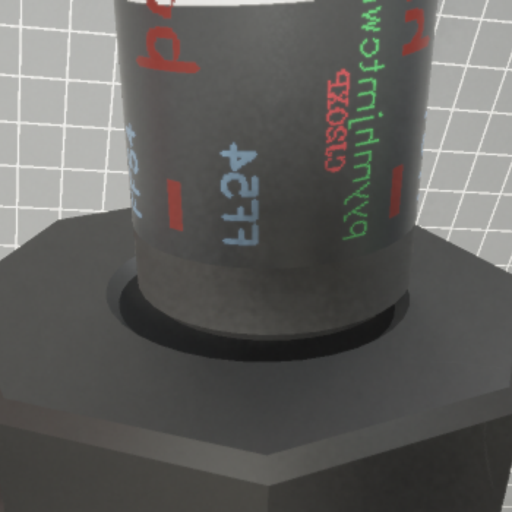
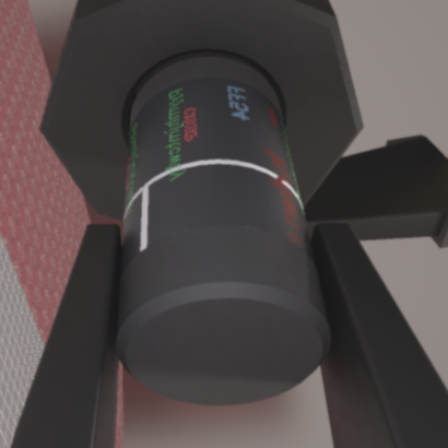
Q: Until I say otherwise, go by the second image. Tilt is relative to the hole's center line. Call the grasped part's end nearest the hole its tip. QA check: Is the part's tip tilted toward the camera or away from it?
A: The tip is tilted 2° toward the camera.
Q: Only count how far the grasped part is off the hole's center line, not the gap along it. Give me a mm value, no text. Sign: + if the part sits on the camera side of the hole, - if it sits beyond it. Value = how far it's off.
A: 2.5
